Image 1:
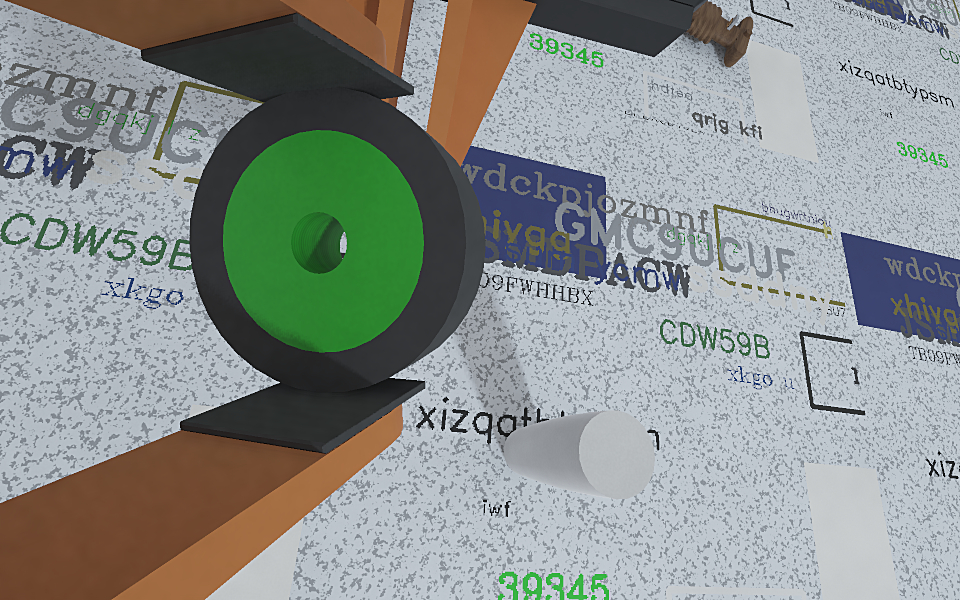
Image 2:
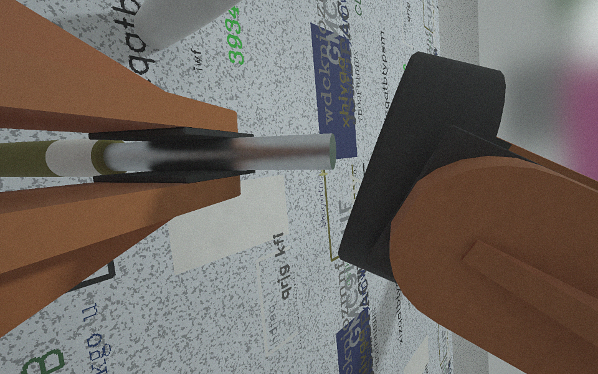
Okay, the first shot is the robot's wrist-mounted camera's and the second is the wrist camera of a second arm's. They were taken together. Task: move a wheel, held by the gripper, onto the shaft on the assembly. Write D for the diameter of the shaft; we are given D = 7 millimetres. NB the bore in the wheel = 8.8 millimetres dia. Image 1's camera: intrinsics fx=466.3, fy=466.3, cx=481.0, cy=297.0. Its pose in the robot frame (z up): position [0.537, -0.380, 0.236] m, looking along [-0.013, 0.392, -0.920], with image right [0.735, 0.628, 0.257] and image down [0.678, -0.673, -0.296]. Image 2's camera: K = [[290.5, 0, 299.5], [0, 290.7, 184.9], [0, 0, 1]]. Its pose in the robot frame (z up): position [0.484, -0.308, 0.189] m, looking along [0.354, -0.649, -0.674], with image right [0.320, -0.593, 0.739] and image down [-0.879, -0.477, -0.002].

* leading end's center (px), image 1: (363, 246)
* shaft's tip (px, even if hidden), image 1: (385, 208)
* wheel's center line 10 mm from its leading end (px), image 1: (333, 244)
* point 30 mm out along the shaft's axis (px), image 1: (368, 191)
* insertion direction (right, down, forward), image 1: [-0.14, -0.11, 0.98]
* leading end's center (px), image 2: (373, 160)
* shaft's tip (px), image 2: (333, 151)
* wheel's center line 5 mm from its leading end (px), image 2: (396, 168)
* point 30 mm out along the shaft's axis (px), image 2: (513, 147)
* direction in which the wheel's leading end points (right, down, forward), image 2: [-0.91, -0.34, 0.23]
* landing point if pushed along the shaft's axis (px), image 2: (339, 161)
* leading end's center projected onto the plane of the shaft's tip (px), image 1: (367, 246)

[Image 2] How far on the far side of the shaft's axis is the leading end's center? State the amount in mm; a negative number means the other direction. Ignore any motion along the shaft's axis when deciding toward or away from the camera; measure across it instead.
8

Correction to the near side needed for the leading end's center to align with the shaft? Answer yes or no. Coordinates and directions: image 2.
yes

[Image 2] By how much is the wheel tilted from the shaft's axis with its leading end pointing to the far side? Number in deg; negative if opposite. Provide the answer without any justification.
-1.3

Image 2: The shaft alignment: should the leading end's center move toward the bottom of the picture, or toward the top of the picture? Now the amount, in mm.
up, 2 mm

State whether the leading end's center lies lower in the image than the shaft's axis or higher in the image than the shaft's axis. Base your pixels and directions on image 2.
lower

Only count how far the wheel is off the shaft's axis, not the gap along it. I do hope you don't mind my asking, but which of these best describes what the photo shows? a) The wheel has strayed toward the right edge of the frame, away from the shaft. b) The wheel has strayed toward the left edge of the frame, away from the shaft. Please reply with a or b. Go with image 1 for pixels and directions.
b

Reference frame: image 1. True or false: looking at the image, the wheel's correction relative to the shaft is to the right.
True

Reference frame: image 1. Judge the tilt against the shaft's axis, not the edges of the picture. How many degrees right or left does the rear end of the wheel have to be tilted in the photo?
19.7° right.
